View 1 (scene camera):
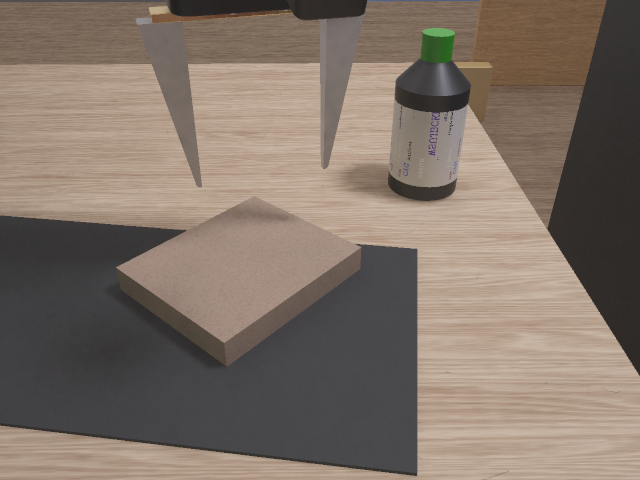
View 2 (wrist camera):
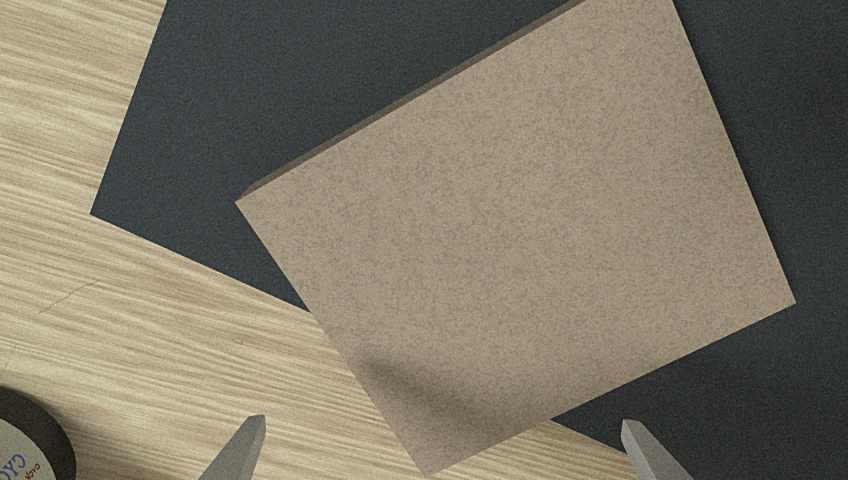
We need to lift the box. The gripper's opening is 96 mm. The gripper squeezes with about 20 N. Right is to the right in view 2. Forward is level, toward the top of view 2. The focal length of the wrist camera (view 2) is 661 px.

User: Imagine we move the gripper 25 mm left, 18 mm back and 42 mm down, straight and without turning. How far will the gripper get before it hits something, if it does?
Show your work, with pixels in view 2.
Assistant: Path of the gripper's tip: [444, 425] to [363, 397]
Height above the table: 72 mm to 30 mm
Nothing is in the way.
Answer: All the way

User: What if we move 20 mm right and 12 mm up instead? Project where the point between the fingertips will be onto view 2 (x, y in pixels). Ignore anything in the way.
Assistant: [525, 454]
